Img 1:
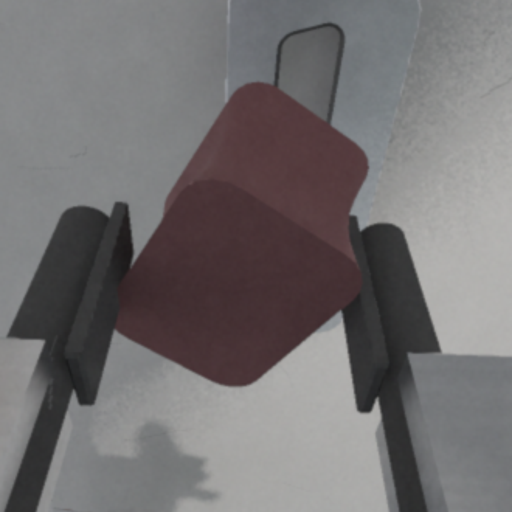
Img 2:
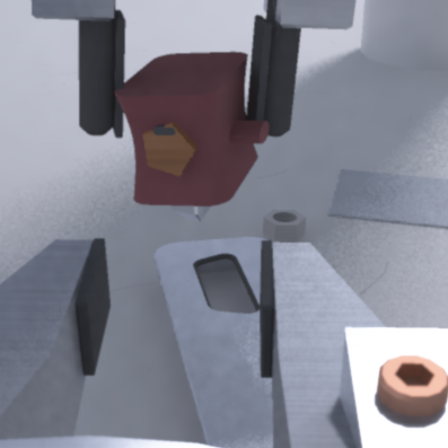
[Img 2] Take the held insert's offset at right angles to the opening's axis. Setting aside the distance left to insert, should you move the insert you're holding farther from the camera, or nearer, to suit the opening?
Farther

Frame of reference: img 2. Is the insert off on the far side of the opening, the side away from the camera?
No

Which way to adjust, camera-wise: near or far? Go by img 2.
Far.

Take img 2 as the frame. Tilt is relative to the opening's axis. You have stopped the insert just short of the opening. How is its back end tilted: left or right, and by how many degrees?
Left, 7°

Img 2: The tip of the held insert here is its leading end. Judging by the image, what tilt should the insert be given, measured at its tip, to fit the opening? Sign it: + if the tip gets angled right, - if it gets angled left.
-7°

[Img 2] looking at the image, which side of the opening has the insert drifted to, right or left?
left

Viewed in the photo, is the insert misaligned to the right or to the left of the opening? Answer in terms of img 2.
Left

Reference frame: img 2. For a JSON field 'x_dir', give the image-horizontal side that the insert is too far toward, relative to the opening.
left

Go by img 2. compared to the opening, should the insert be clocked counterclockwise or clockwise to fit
counterclockwise

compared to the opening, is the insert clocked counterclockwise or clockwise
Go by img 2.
clockwise
